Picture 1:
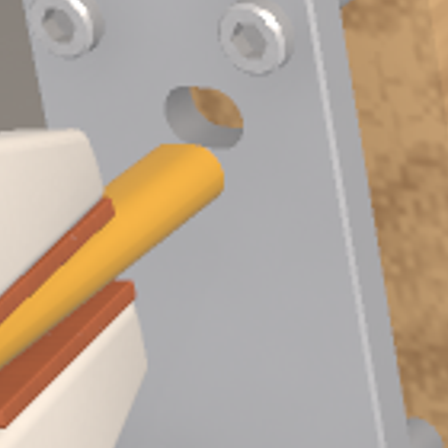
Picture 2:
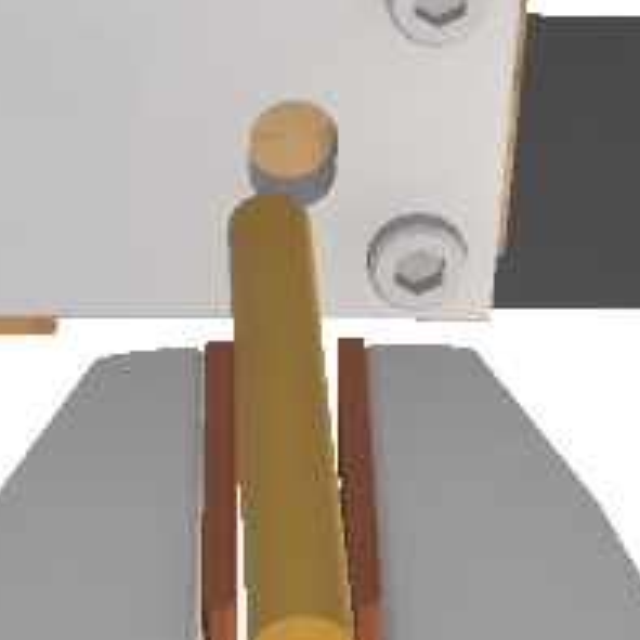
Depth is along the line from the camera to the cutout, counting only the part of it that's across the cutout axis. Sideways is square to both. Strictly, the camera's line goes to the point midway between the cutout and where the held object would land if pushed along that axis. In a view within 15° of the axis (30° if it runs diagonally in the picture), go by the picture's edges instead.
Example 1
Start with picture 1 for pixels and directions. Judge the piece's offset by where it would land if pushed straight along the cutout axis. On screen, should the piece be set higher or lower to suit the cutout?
higher
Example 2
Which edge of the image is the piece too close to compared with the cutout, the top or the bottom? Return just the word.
bottom
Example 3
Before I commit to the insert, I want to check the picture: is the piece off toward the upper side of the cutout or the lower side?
It's off toward the lower side in the picture.
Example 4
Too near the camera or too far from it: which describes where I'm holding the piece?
Too near the camera.
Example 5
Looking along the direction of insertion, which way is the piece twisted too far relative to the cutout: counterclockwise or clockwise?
counterclockwise
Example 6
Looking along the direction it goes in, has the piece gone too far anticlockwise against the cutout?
Yes
